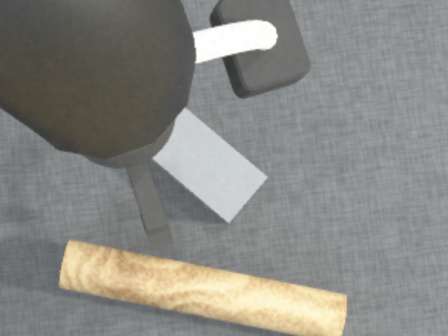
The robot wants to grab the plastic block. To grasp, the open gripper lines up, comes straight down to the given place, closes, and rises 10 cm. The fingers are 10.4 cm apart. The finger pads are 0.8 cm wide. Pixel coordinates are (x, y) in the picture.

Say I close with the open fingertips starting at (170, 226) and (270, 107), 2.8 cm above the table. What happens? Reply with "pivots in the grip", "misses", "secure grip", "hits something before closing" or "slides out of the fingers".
misses
